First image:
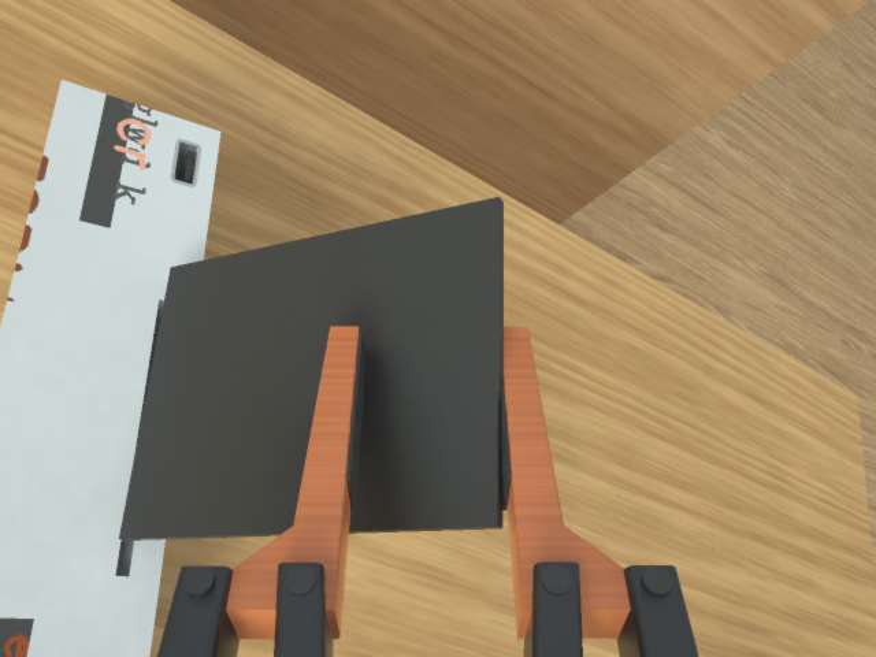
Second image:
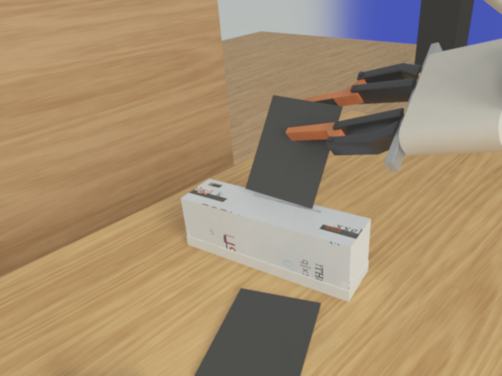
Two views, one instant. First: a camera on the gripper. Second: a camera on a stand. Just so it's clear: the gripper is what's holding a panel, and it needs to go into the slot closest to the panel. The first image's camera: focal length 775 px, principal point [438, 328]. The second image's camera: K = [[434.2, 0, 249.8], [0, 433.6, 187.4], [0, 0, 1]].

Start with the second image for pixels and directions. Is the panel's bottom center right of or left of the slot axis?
Left

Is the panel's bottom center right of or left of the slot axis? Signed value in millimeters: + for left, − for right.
6.6

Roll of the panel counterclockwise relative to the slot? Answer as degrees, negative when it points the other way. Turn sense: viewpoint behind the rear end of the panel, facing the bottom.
-1

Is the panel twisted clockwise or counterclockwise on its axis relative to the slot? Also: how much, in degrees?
1° clockwise

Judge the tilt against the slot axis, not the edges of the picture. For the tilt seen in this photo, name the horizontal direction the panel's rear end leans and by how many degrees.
Right, 19°

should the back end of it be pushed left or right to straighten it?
left

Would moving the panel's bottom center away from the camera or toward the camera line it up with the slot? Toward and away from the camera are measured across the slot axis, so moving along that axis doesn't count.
Toward

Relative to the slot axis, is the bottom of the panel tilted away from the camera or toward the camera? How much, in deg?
29° toward
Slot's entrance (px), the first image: [145, 428]
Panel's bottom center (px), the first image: [149, 395]
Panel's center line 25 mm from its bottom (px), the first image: [234, 384]
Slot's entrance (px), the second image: [285, 202]
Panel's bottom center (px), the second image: [277, 198]
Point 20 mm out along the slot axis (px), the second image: [284, 182]
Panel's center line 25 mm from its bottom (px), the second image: [285, 170]
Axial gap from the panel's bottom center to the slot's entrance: 3.0 mm
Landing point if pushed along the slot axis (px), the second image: [277, 201]
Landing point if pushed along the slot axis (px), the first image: [146, 398]

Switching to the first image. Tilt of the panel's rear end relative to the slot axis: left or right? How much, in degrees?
34° right

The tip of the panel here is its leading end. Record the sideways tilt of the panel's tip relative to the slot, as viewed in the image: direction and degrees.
Left, 34°
